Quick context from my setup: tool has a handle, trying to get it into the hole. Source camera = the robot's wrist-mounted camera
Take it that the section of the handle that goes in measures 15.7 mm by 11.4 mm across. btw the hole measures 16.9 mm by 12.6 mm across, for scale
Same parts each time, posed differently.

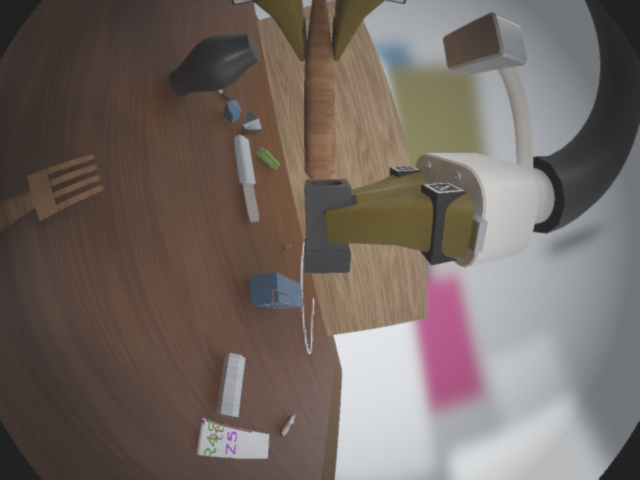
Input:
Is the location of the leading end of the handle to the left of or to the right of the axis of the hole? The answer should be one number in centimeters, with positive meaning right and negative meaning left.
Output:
-0.4
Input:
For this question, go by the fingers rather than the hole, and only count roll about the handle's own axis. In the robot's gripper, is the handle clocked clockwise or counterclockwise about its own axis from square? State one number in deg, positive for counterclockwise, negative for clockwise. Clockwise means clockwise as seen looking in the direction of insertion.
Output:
0
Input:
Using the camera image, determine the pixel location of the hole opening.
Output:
(326, 182)

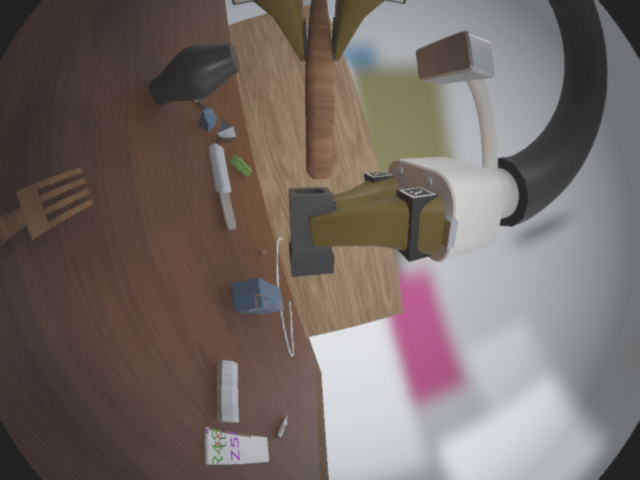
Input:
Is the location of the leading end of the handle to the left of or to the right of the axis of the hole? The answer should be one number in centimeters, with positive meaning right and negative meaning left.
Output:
0.6
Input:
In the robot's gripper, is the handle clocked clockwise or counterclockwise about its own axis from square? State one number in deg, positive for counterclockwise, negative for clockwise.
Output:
12
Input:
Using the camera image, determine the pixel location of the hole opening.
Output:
(309, 191)

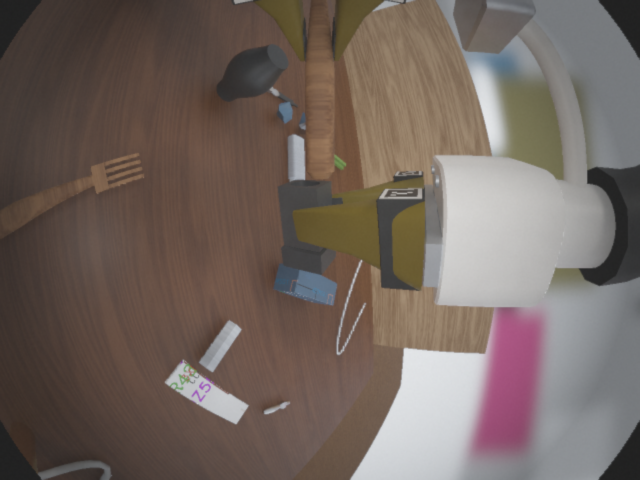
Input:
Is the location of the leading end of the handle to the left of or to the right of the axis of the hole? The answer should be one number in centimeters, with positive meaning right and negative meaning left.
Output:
0.9
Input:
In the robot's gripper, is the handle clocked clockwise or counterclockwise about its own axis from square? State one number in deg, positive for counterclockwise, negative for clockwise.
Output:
-7
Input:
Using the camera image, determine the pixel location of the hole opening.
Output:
(305, 183)

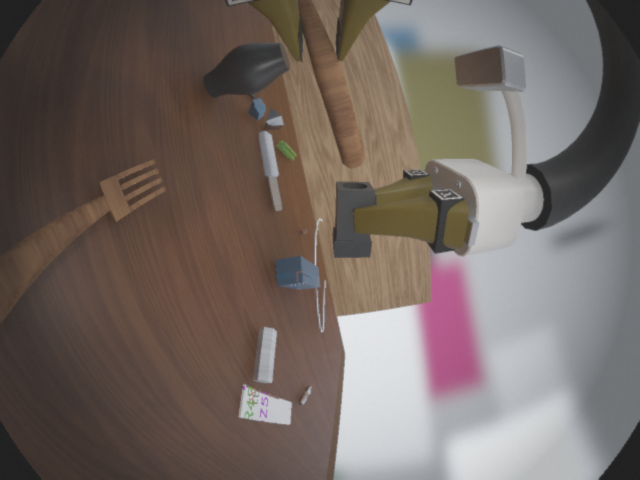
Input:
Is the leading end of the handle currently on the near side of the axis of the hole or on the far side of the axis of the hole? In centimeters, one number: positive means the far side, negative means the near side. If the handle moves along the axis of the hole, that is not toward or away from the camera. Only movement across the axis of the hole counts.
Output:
0.2
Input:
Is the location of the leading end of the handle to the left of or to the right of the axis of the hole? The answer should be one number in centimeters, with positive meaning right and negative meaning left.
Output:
0.0
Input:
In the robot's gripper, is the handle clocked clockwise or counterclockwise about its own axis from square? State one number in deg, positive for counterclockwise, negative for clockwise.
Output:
8
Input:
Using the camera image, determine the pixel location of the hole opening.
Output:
(354, 185)

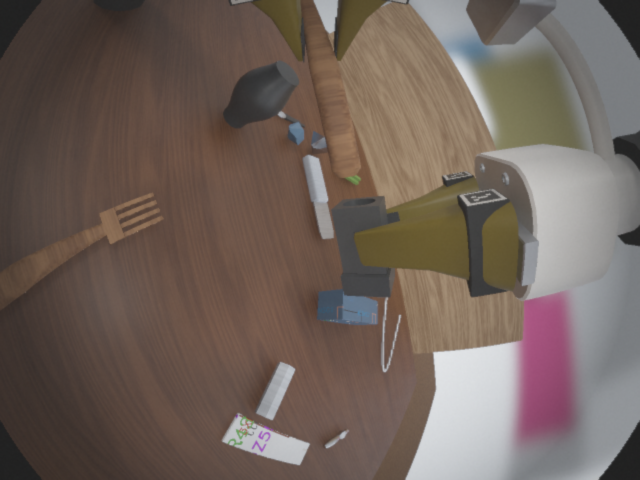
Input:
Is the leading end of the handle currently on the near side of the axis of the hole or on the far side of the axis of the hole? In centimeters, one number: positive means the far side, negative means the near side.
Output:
1.0
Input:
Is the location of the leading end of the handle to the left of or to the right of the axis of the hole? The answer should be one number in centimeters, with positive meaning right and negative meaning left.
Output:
-0.3
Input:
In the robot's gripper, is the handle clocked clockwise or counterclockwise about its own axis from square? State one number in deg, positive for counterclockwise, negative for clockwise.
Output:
-1
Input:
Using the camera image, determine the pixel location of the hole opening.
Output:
(359, 202)

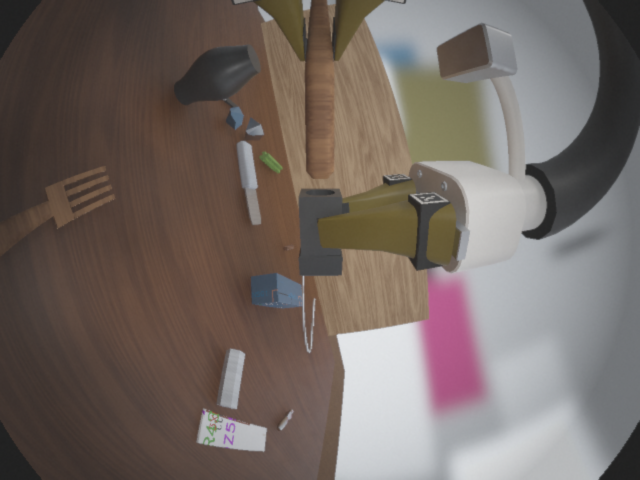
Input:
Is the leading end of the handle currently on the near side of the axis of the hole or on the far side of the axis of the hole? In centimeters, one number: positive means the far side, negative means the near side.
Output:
0.0
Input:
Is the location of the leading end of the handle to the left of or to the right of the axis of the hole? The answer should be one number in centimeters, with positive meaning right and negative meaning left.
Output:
0.0
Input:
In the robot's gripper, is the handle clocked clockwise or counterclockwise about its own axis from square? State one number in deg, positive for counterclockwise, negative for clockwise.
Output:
0
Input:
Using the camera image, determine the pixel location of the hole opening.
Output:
(320, 192)
